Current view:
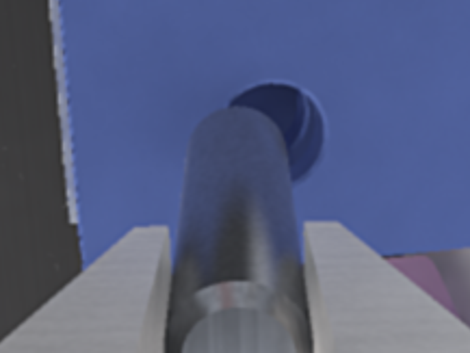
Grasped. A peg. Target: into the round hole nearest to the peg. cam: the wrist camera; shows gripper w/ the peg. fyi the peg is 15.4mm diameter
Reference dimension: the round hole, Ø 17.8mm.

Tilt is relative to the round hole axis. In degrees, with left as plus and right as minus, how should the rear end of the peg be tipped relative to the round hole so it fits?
-10°
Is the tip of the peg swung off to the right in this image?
Yes.
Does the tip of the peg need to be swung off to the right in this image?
No.
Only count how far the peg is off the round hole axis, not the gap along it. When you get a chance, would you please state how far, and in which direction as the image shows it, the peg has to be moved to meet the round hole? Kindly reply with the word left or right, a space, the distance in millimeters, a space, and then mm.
right 7.0 mm
